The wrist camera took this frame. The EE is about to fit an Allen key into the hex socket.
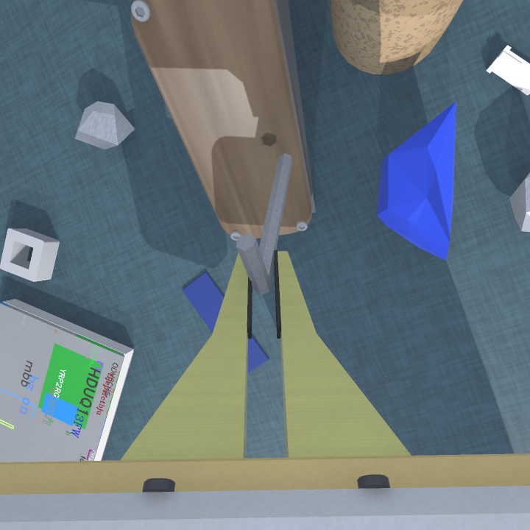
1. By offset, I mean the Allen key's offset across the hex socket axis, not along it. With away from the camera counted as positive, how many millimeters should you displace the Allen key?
-1.6 mm
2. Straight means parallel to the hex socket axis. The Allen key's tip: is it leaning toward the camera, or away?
toward
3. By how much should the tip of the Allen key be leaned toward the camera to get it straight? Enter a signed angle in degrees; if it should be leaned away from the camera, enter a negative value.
-6°
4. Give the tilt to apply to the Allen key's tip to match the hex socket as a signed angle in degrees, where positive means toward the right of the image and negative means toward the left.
-8°
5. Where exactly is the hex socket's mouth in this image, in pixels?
[268, 140]
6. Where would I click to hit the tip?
[285, 158]
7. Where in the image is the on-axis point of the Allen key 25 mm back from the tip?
[275, 210]
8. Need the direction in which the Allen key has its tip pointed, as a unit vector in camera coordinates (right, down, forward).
[0.16, -0.82, 0.55]
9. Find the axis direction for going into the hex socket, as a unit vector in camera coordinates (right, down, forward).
[0.03, -0.77, 0.64]
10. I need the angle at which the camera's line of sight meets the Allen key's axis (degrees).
40°
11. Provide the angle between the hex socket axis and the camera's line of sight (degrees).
32°
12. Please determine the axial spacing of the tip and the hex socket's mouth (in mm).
8.6 mm
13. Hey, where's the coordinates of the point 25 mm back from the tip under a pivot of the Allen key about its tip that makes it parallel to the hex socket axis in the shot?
[286, 205]
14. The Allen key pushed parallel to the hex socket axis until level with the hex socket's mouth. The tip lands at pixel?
[285, 144]
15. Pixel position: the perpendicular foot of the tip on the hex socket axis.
[268, 154]
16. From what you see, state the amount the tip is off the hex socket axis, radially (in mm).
6.4 mm
